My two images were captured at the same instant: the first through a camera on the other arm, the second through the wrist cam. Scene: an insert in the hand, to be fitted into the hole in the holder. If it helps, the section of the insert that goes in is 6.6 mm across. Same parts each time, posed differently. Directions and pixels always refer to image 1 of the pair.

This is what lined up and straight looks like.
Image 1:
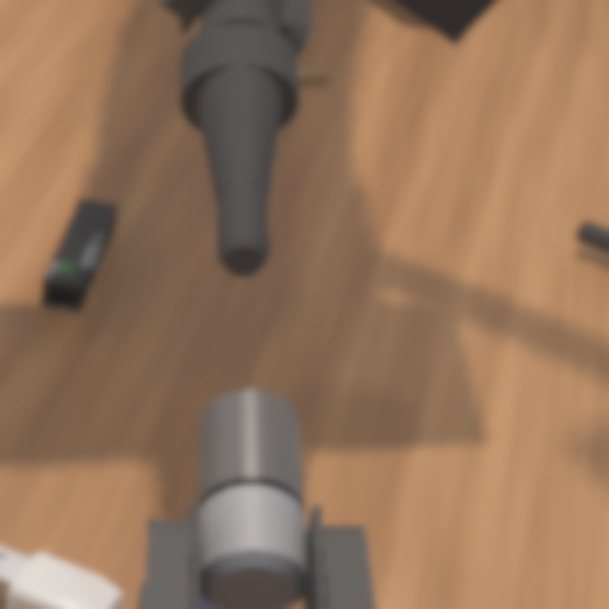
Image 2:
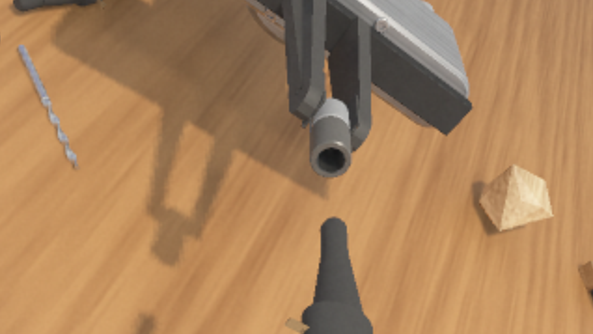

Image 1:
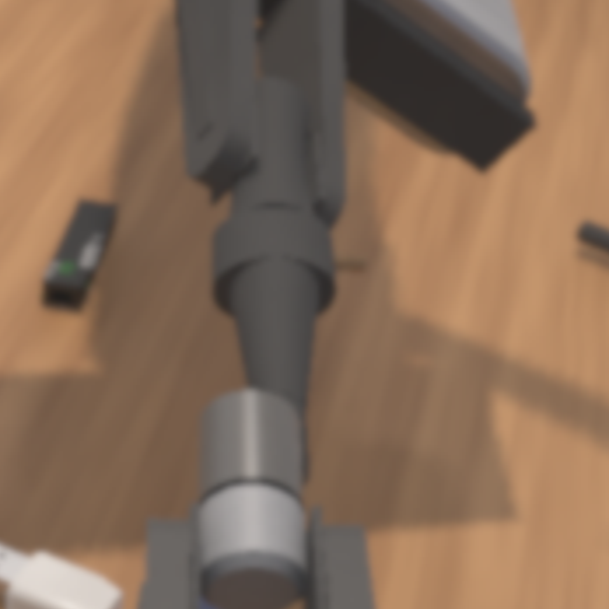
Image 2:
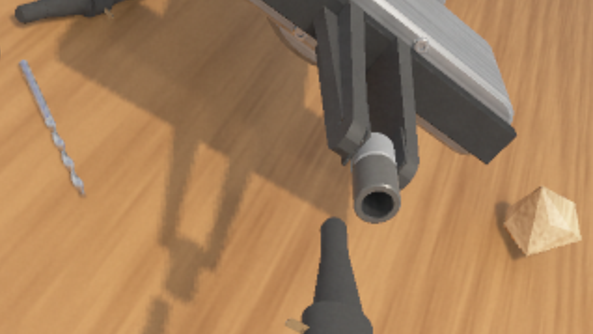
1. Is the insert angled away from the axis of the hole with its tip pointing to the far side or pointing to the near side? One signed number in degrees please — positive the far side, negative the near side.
0

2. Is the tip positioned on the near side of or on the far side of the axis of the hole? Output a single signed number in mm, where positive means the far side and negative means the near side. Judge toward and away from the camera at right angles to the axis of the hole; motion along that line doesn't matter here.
11.2
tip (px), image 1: (283, 485)
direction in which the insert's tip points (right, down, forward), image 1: [-0.05, 0.79, -0.62]

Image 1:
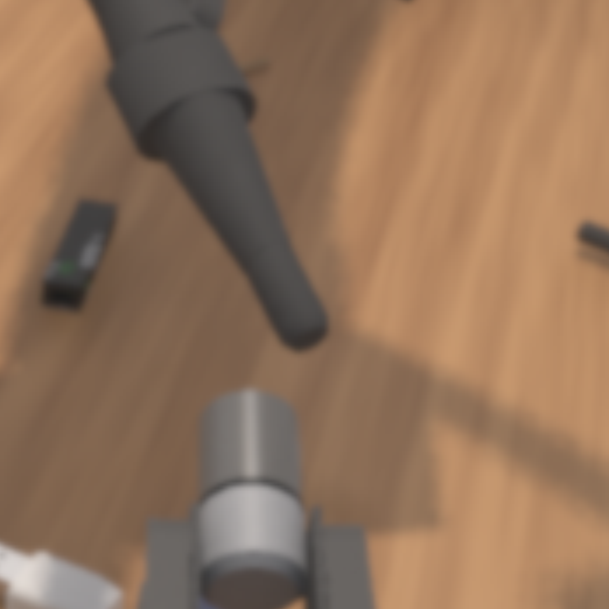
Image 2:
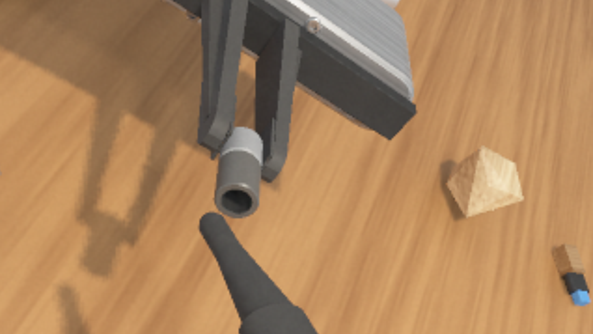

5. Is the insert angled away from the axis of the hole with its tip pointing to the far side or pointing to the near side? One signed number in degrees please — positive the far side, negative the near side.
18

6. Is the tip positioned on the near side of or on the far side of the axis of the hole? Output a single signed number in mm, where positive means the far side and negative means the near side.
-0.3
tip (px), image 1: (309, 339)
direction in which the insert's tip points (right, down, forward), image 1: [0.36, 0.85, -0.38]

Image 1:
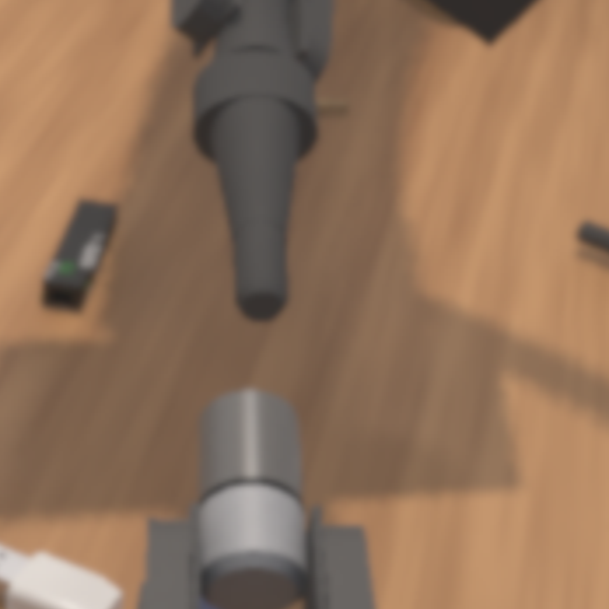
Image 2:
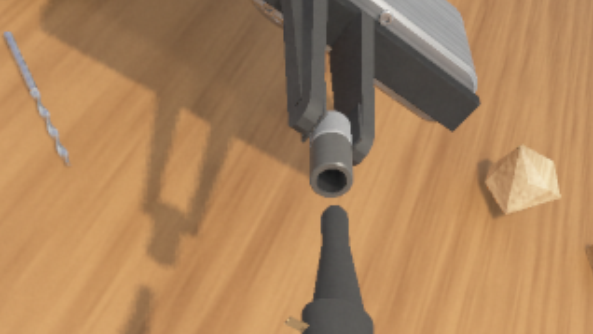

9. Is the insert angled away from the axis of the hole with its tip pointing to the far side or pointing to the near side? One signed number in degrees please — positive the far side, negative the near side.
0

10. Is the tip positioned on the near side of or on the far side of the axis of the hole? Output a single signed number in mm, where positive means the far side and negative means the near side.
-2.8
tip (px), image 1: (261, 307)
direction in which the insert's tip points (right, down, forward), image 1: [-0.05, 0.79, -0.62]
